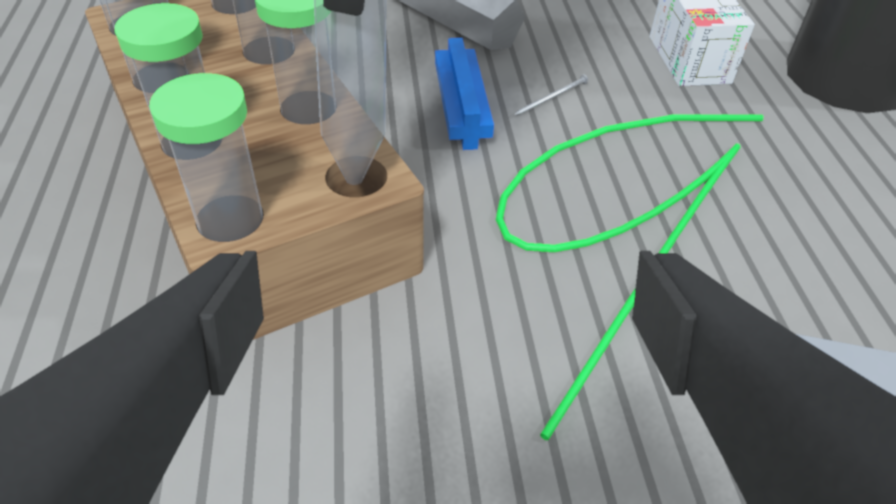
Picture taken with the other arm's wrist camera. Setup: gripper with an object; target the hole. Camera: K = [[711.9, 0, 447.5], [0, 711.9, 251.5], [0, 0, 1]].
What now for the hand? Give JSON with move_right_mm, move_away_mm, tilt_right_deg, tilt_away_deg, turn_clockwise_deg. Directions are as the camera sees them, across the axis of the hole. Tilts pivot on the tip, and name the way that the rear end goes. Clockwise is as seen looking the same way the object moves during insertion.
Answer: {"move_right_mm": 1.0, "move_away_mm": 3.9, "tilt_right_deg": -3, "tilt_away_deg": -9, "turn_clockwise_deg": 0}
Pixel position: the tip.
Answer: (354, 180)
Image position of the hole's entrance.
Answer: (356, 176)
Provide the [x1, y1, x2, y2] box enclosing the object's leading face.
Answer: [346, 176, 361, 184]
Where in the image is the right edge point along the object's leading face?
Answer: (361, 180)
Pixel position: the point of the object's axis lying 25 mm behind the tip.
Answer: (353, 126)
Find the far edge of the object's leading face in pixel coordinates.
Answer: (353, 176)
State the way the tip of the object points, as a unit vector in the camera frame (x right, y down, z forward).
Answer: [-0.06, 0.78, 0.62]
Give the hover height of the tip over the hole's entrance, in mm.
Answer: 1.1
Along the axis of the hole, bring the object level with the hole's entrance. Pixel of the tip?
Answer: (354, 182)
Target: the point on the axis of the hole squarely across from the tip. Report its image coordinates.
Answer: (356, 174)
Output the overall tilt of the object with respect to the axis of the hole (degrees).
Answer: 9
